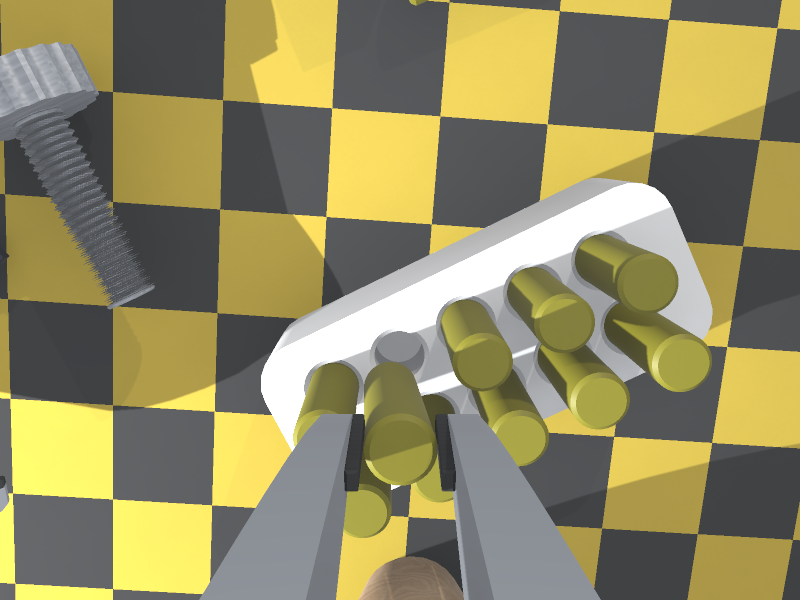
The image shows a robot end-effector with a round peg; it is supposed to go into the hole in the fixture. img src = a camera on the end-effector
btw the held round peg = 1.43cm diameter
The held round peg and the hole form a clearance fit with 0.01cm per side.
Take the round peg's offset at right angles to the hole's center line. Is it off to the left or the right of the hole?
left
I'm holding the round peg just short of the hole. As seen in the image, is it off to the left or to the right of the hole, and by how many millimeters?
To the left, 2.9 mm
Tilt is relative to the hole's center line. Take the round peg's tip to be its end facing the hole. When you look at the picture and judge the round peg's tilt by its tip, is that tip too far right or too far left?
The tip is too far left.
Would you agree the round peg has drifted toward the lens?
No
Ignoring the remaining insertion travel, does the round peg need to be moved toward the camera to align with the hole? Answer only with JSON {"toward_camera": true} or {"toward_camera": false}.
{"toward_camera": true}
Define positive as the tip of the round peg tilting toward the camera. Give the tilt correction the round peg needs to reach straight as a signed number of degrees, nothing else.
6
